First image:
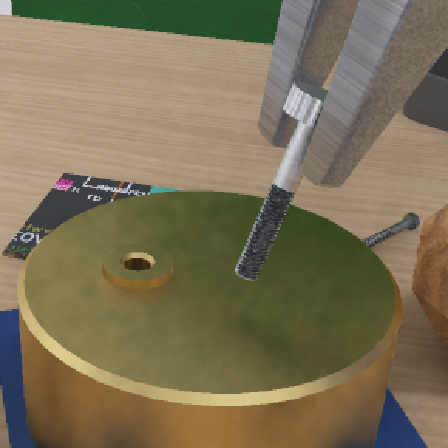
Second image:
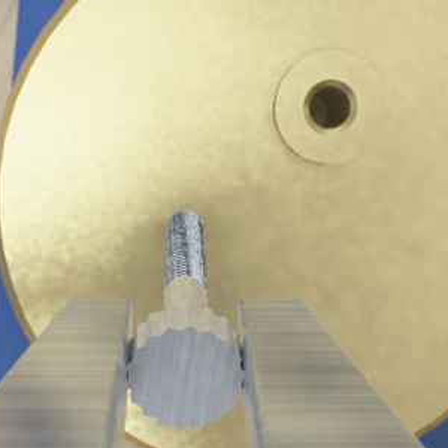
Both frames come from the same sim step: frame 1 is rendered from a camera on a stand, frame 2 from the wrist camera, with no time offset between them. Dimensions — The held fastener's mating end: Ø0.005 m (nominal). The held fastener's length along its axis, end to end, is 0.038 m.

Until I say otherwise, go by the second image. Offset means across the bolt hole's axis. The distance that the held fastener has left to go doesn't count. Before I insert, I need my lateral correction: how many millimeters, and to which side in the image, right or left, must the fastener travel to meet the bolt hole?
19.6 mm, right
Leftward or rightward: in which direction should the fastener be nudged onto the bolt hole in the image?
Rightward
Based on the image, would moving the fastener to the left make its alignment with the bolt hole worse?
Yes
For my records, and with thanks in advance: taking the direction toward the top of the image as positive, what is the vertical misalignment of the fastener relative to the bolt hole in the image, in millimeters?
-15.6 mm
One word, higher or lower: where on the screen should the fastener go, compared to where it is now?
higher
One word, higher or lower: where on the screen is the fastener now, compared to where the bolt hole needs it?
lower
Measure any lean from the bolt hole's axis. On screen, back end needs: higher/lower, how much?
Higher, 19°
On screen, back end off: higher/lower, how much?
Lower, 19°
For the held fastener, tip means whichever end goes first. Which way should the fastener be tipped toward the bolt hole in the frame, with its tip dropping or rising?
dropping
